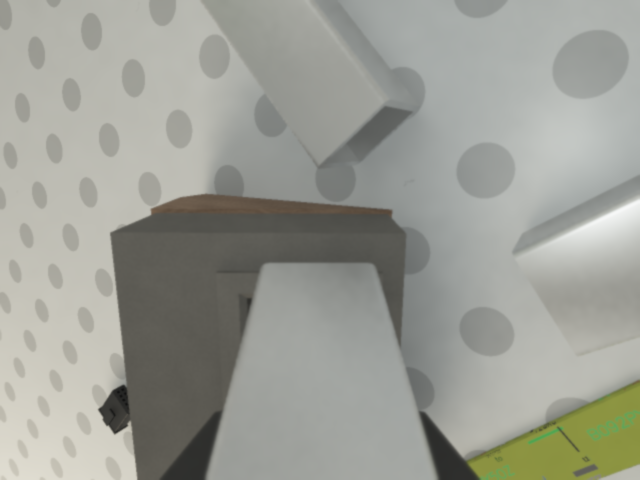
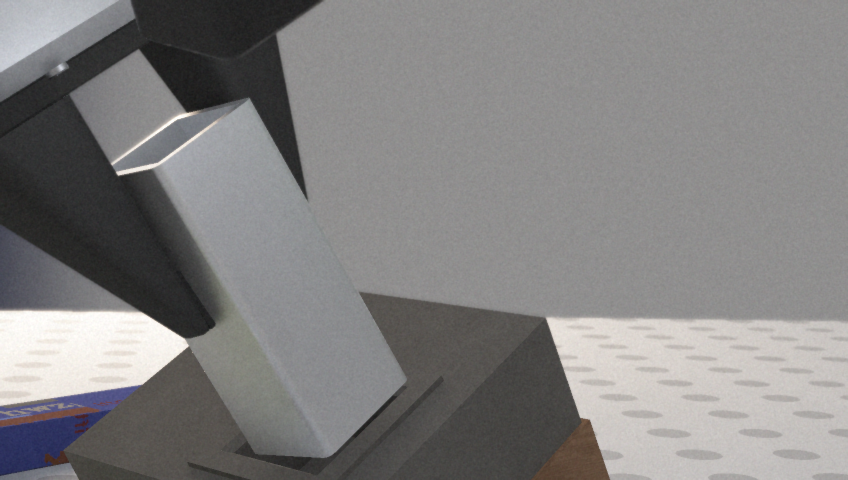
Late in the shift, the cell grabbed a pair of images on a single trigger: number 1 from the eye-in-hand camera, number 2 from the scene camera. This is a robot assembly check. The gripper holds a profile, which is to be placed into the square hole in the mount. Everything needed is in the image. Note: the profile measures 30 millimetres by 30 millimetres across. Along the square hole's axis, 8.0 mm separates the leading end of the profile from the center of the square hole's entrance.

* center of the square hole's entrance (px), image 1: (300, 349)
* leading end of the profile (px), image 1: (318, 313)
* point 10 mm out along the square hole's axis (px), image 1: (298, 367)
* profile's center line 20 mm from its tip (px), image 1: (318, 362)
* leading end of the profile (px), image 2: (330, 415)
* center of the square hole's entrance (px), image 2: (313, 418)
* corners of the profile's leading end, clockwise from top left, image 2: (251, 453), (331, 377), (410, 377), (329, 458)
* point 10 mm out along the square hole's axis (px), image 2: (299, 386)
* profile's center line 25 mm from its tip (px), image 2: (279, 329)
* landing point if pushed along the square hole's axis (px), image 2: (341, 442)
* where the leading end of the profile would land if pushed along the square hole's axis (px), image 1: (318, 302)
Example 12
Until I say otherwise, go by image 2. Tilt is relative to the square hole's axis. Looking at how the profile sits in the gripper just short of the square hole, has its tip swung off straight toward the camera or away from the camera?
Its tip has swung 8° toward the camera.
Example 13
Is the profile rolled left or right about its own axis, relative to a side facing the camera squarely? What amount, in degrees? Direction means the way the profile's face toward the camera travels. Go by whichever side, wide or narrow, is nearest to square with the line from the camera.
32° right
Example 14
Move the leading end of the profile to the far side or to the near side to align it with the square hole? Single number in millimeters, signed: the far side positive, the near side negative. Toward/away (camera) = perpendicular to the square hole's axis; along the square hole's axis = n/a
15.4
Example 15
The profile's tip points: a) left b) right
b
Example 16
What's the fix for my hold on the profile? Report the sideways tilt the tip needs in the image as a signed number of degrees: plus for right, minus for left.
-6°
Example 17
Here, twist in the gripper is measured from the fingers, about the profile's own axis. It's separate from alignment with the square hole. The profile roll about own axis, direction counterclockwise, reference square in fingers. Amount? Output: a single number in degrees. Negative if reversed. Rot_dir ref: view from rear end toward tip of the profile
0
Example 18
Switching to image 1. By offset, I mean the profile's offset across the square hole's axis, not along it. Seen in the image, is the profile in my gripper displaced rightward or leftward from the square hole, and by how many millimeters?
Rightward, 4.5 mm
